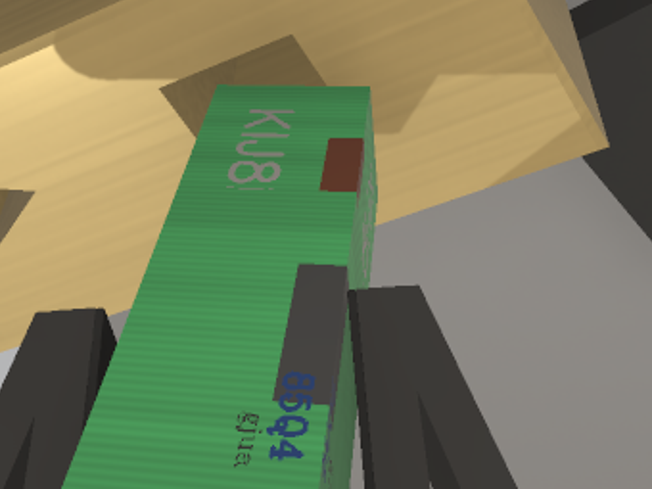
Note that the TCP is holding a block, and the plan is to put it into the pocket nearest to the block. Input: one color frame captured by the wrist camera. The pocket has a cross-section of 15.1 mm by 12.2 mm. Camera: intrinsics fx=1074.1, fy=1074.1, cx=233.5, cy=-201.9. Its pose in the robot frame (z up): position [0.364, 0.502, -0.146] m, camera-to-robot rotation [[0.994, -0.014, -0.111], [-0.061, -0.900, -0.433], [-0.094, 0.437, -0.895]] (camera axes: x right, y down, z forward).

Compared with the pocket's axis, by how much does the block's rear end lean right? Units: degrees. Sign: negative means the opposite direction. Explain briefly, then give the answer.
Tip at (298, 135)
30 mm back along its center line: (242, 381)
If it were straight, that would be at (281, 441)
The difference has a component of 44.4 px left
At about 14.39 px/mm, that's 44.4 / 14.39 = 3.1 mm
Its rear end leans asin(3.1 / 30) = 6° that way, so its tip points right
So: -6
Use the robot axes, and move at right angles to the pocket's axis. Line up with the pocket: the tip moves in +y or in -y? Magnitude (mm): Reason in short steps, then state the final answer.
Move right ≈ -4.4 mm, along [0.99, -0.11, 0.00]
Move away from the camera ≈ 0.0 mm, along [-0.11, -0.99, 0.00]
y: -4.4 × -0.11 + 0.0 × -0.99 = 0.5 mm
So: +y, 0.5 mm
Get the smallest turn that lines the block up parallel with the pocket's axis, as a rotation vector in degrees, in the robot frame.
[10, 5, 0]
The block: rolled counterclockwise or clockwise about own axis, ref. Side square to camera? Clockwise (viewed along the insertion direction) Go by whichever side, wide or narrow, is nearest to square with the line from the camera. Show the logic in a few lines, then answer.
Across its tip, its midline runs from (232, 134) to (366, 137)
Square to the camera, that would run from (233, 117) to (365, 153)
So it's rolled about 16° counterclockwise
So: Counterclockwise
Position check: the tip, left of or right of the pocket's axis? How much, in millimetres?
Right, 4.4 mm
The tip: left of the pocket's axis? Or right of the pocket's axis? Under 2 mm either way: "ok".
Right
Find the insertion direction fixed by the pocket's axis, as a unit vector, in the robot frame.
[0.00, 0.00, -1.00]
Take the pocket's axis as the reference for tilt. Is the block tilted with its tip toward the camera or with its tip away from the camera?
It's tilted 10° with its tip away from the camera.
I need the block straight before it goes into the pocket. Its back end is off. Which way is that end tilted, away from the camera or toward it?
Toward the camera.
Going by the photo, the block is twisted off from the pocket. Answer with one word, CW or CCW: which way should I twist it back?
CCW
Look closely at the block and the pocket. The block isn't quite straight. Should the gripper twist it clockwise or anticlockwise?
anticlockwise
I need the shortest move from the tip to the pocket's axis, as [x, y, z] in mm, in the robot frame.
[-4.4, 0.5, 0.0]
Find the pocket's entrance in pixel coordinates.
(255, 105)
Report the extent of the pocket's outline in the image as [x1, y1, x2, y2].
[158, 33, 352, 172]
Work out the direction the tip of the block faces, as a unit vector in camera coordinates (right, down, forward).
[0.19, -0.27, 0.94]
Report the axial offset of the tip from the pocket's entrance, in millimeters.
3.4 mm
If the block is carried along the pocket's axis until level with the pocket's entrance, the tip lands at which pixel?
(300, 110)
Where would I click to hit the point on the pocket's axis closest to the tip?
(252, 130)
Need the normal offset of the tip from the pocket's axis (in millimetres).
4.4 mm
